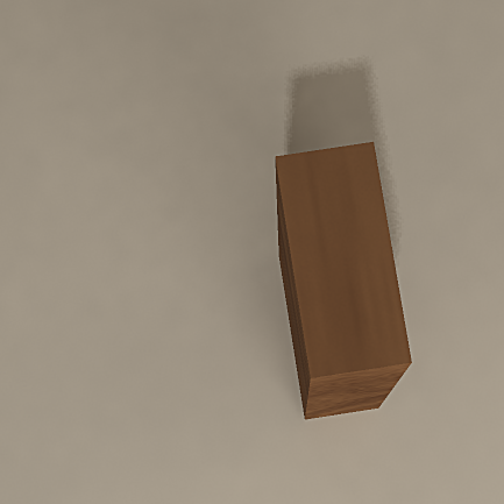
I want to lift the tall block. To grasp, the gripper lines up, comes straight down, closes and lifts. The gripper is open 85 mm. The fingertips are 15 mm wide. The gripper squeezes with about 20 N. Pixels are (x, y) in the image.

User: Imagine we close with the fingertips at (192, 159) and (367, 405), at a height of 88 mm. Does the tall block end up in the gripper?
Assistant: No
